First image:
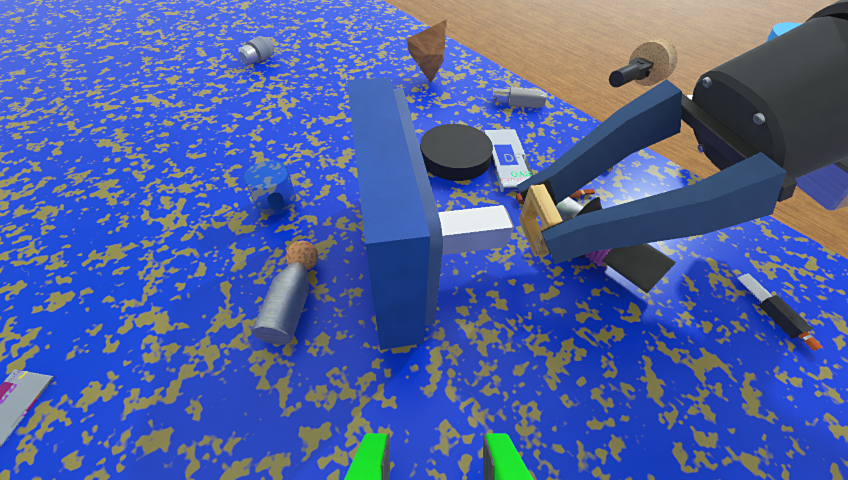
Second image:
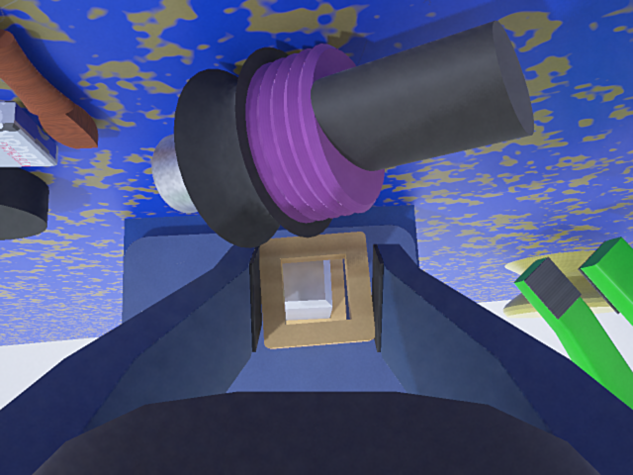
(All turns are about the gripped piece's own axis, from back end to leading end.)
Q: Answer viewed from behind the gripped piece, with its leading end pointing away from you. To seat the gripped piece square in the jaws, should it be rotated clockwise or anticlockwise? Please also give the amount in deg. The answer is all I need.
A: 4.6° clockwise
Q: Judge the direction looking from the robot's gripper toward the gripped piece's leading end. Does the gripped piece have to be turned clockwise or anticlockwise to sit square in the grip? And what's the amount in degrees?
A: 4.6° clockwise
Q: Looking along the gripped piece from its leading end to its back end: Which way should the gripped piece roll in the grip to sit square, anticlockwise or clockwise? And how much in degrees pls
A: 4.6° anticlockwise
